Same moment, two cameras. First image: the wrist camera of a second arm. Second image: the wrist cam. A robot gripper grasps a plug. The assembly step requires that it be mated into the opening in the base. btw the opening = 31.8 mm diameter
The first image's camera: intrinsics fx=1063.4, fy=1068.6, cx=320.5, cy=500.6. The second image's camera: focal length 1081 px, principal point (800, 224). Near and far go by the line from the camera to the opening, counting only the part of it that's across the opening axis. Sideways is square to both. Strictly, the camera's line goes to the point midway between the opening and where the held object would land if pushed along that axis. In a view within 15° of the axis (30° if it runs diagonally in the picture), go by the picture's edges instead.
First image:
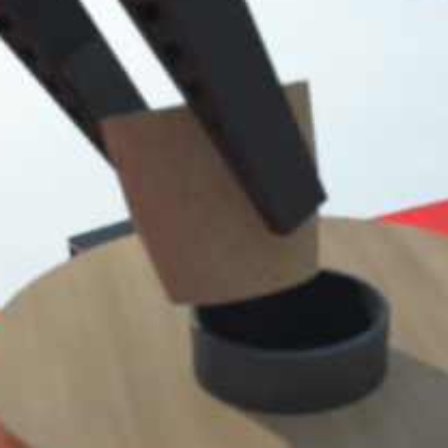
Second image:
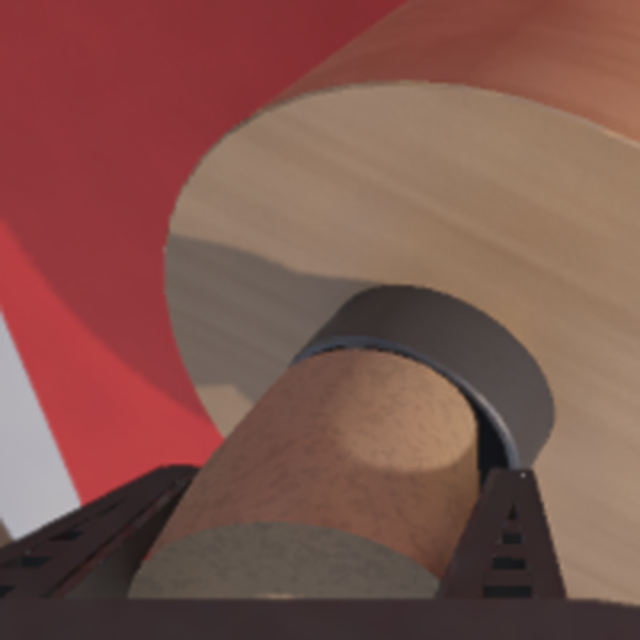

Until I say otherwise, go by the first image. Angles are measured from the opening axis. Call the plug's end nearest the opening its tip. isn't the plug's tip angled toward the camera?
yes
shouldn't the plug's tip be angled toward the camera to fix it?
no
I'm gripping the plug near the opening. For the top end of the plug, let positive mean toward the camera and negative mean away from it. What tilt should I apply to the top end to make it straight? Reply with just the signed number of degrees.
14
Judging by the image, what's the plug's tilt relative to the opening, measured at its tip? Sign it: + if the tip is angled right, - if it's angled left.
10°
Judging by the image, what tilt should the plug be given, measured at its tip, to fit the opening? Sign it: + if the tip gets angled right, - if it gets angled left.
-10°
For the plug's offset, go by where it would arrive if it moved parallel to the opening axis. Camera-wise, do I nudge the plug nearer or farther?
farther
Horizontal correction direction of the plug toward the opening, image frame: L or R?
R
